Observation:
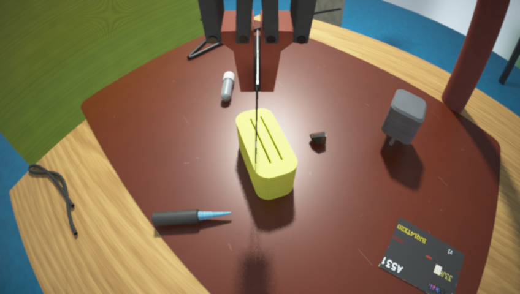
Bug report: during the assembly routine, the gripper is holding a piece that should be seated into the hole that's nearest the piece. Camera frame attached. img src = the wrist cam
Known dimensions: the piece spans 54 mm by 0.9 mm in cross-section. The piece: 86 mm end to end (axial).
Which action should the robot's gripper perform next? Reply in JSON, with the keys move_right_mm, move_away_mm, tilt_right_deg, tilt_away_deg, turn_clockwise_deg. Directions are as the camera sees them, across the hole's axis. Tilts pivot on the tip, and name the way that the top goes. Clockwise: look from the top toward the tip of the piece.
{"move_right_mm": 3.4, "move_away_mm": 0.3, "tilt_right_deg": -2, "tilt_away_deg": 8, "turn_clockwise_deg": -18}
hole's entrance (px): [259, 139]
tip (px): [255, 135]
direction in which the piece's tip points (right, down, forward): [-0.02, 0.52, 0.85]
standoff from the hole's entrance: 5.4 mm
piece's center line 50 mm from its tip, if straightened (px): [253, 87]
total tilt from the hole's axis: 9 degrees
